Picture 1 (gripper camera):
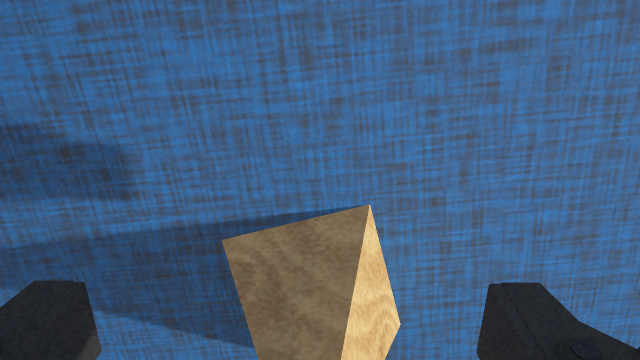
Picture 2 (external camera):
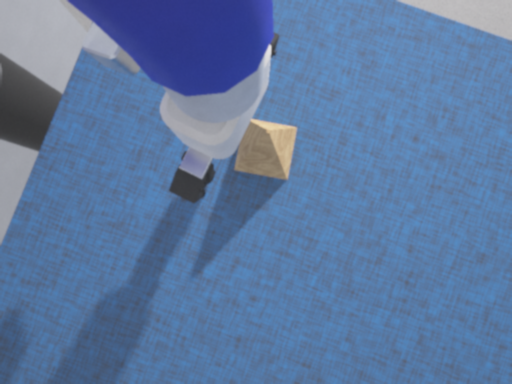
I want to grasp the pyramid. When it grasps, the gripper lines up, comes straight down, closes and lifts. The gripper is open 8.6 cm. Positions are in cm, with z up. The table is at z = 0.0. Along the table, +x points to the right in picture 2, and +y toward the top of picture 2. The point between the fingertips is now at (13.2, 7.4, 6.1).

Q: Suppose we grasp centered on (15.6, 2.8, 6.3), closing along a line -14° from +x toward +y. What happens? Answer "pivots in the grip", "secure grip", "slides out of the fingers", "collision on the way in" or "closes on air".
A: closes on air
